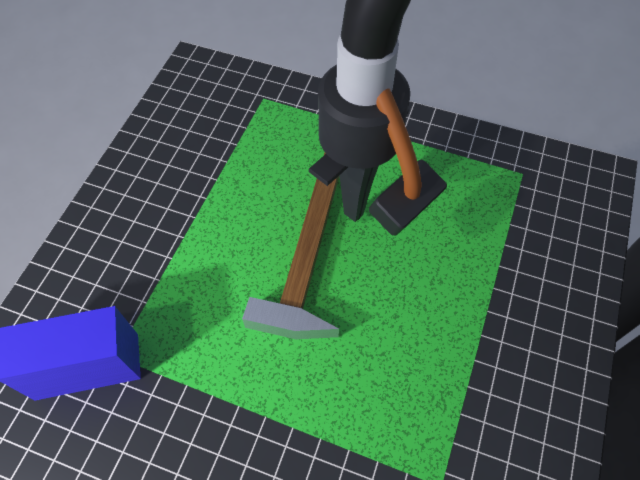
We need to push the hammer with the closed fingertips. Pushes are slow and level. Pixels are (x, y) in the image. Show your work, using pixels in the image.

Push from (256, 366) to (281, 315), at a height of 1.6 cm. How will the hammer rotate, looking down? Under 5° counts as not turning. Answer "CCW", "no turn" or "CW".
Center of mass: (288, 304)
The line of the push goes through the center of mass.
That leaves almost no lever to turn it.
Answer: no turn
